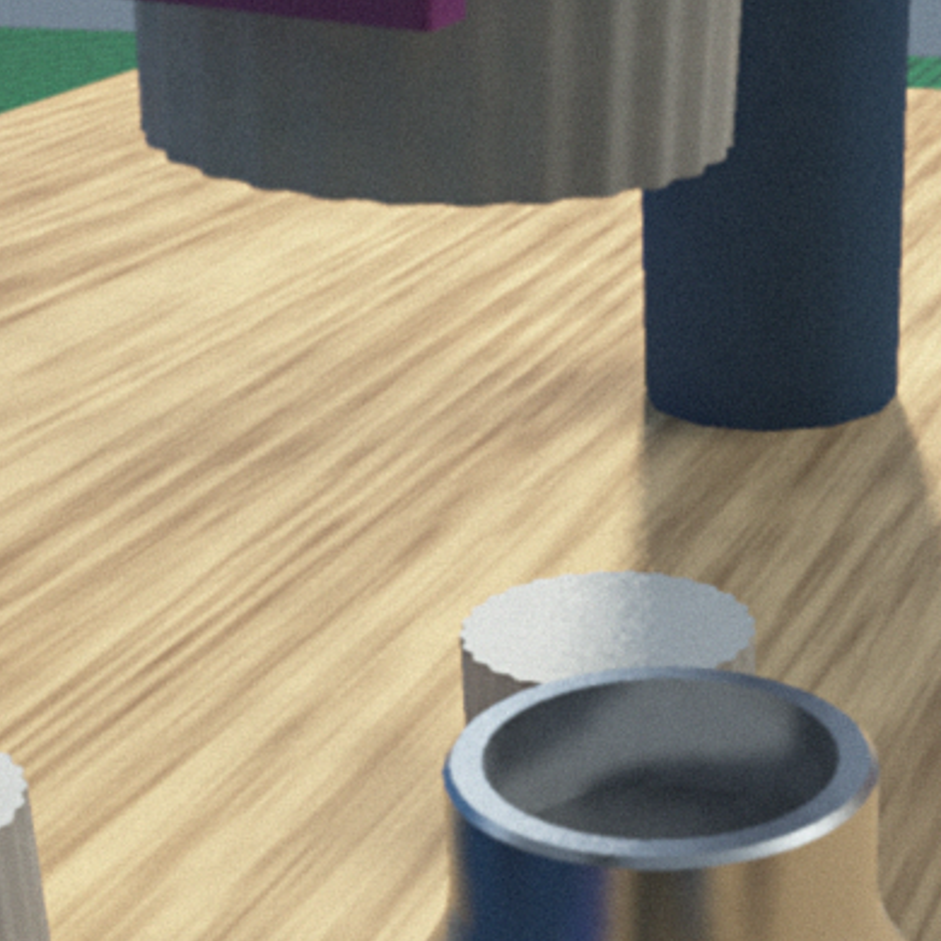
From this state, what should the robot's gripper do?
Tilt the gripped part's top 3.6° to the left and 2.3° further from the camera, pivoting on its lower end. Shift the gripped part 13.8 mm to the right and 0.6 mm further from the camera. Then push it straight on.
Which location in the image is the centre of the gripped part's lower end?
(438, 128)
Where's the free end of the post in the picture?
(659, 753)
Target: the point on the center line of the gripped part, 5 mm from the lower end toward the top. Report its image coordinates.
(439, 51)
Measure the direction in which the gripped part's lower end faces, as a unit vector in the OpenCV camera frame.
[-0.03, 0.89, 0.45]
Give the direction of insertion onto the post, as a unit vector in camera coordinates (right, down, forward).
[0.03, 0.91, 0.41]
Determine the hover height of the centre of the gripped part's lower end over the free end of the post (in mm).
46.7 mm
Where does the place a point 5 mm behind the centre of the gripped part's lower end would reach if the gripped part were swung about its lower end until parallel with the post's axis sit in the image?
(434, 50)
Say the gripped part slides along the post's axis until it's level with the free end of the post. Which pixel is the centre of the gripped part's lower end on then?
(474, 763)
